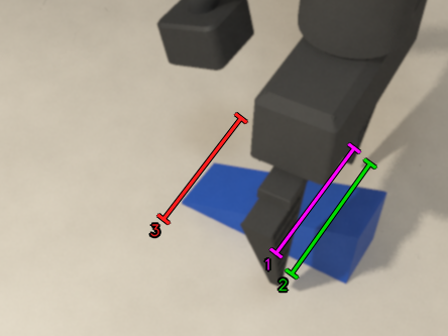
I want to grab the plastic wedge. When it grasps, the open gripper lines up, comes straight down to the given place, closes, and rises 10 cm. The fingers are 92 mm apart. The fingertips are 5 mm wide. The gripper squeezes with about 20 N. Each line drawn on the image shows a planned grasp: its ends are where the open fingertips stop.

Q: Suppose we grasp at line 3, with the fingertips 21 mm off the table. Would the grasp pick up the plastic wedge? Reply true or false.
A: false
